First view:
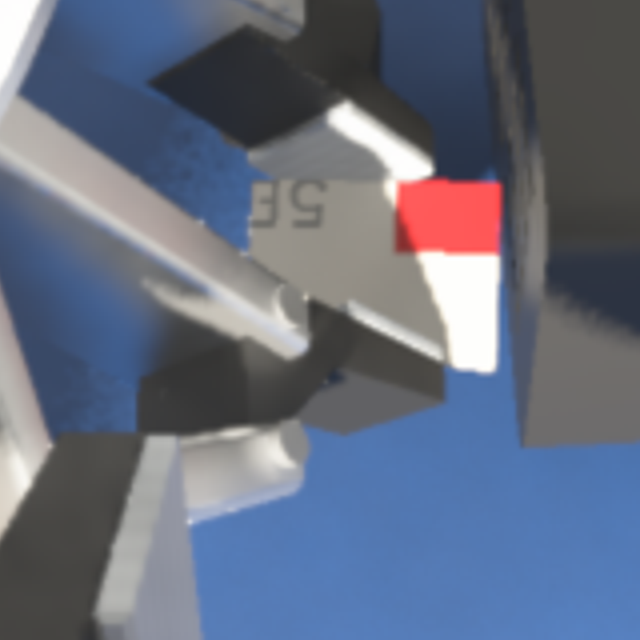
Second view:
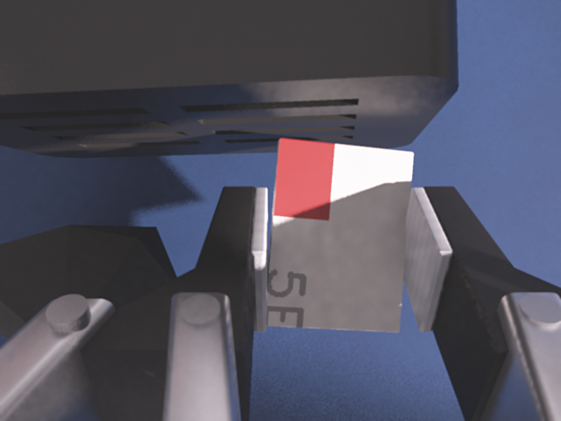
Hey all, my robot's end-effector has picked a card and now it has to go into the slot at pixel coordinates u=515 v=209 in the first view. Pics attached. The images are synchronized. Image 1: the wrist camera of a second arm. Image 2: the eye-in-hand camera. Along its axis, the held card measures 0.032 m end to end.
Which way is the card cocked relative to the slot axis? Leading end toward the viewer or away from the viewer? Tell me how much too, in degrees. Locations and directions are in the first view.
Toward, 3.6 degrees
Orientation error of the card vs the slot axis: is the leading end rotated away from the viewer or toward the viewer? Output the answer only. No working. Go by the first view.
Toward
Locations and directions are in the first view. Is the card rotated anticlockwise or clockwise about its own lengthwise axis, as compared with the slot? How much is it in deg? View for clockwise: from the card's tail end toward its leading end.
Clockwise, 15.9 degrees
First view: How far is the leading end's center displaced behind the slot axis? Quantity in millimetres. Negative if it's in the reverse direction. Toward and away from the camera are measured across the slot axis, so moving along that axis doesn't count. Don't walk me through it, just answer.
-7.8
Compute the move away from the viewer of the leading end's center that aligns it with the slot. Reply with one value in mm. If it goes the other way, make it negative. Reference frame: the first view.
7.8
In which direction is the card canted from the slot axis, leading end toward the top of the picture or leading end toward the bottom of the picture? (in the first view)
Down
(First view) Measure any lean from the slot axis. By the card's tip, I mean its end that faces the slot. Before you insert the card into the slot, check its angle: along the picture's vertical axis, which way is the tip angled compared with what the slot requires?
Down
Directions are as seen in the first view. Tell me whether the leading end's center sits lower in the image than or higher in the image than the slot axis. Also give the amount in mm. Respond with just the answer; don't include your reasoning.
Lower, 8.4 mm
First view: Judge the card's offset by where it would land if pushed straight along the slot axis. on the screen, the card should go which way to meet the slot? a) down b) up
b
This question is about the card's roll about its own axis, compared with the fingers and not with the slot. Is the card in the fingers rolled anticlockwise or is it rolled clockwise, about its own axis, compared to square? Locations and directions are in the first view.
Clockwise
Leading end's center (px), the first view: [497, 276]
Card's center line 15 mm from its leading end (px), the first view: [380, 273]
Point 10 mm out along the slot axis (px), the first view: [440, 213]
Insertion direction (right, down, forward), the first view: [1.00, -0.05, 0.00]
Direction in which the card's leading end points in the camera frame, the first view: [1.00, 0.03, -0.05]
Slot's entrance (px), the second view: [283, 130]
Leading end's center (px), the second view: [346, 145]
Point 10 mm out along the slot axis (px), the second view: [283, 185]
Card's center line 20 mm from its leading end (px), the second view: [337, 259]
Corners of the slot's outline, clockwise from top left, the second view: [211, 130], [354, 125], [354, 130], [216, 134]
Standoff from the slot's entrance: 3.4 mm
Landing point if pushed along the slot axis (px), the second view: [346, 126]
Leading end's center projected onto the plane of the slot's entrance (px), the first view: [523, 274]
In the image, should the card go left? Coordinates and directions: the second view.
Yes
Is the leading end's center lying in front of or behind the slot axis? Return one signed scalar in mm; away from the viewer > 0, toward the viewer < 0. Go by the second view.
-2.0
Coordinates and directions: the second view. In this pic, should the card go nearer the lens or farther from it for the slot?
Farther
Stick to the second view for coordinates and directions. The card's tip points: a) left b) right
b
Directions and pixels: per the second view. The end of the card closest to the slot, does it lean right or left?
It leans right.
